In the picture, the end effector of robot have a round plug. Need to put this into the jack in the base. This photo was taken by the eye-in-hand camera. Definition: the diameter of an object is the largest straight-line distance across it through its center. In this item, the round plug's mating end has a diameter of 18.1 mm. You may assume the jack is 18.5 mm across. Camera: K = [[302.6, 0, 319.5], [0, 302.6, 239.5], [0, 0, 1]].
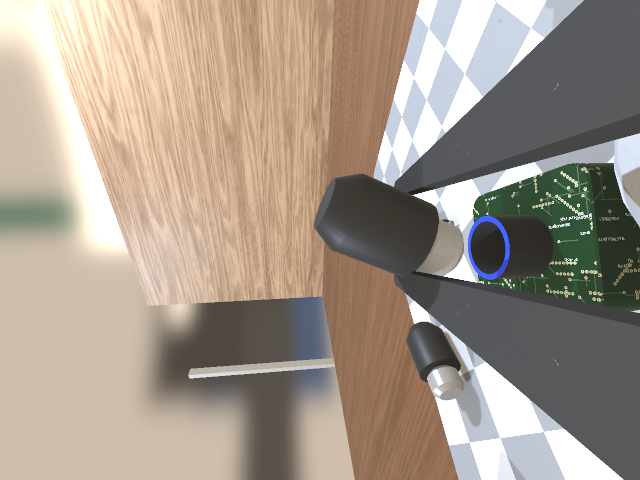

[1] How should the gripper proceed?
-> Swing the round plug's rear end 22° down in the image and 7° away from the camera, pivoting on its leading end. Shift the round plug 1.9 mm up in the image and 5.2 mm away from the camera. Then slide it straight in.
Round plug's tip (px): (450,254)
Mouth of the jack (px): (486,247)
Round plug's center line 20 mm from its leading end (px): (396,232)
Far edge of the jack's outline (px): (470,248)
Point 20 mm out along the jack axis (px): (432,249)
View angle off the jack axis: 55°
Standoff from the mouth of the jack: 16.6 mm
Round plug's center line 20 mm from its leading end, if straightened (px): (390,257)
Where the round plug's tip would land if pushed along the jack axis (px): (497,252)
